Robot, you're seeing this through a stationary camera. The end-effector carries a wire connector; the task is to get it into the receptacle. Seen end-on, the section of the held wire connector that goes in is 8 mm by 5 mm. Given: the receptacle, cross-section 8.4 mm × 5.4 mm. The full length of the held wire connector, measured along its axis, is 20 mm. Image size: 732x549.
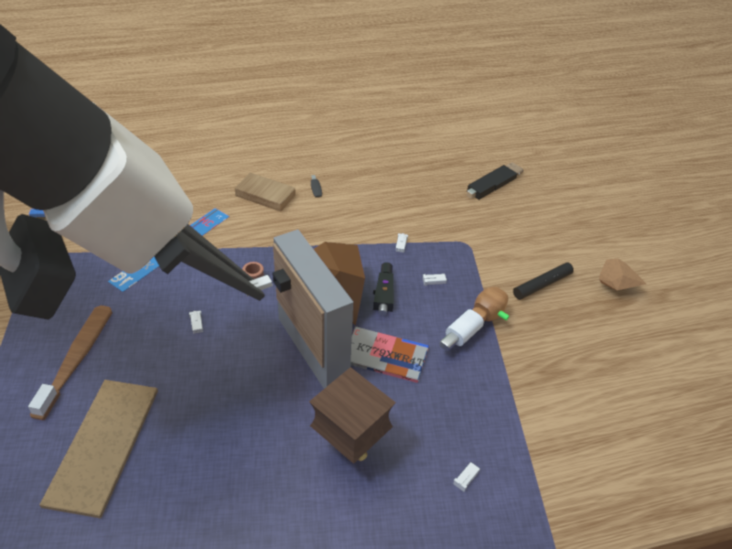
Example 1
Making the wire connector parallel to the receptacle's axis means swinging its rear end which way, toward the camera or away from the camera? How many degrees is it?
Toward, 2°
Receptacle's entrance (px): (276, 282)
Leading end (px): (269, 280)
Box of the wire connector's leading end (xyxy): [267, 274, 272, 286]
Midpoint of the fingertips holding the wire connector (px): (257, 290)
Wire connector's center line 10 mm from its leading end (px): (257, 285)
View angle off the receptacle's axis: 75°
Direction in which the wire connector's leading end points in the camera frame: [0.88, -0.32, 0.35]
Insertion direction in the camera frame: [0.86, -0.33, 0.38]
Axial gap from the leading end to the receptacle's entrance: 8.4 mm
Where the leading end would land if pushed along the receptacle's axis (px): (280, 276)
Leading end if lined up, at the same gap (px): (266, 286)
